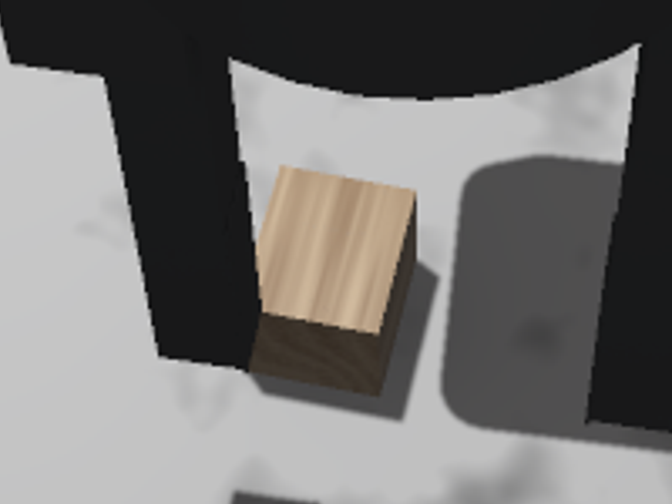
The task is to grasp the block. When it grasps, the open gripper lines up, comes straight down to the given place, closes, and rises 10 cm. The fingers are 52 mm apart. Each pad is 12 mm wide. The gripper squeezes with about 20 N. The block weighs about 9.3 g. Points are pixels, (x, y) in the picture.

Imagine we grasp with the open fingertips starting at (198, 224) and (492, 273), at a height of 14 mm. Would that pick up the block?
Yes
